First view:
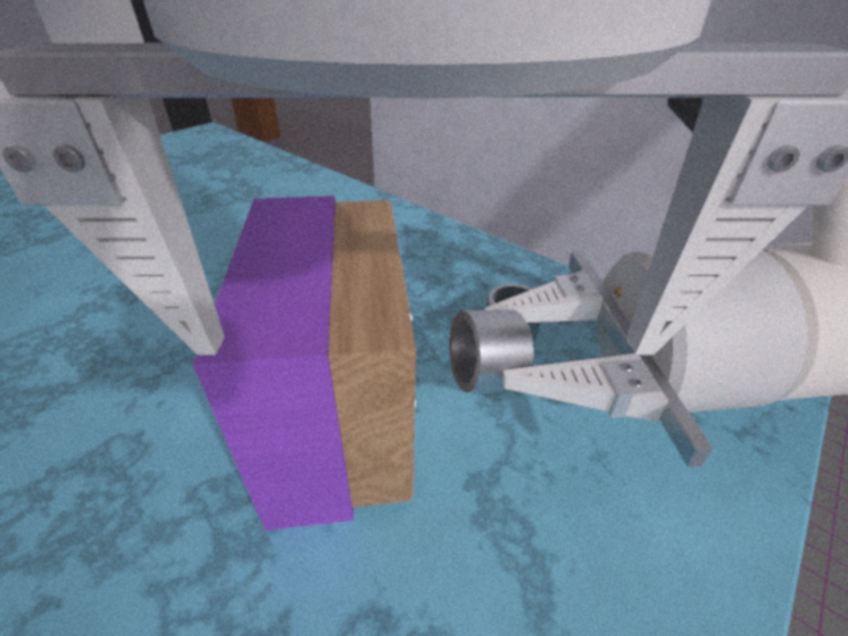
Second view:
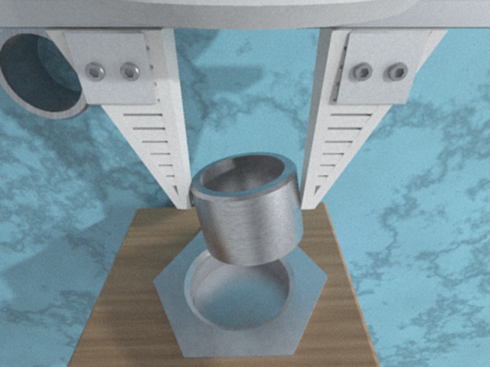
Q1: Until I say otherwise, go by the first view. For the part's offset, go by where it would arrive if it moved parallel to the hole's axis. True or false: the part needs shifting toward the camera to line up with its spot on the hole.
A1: False
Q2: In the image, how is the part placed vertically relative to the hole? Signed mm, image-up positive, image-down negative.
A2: -5 mm
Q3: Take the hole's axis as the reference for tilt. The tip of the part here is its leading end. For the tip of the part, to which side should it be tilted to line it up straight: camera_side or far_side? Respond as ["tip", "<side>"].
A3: ["tip", "far_side"]
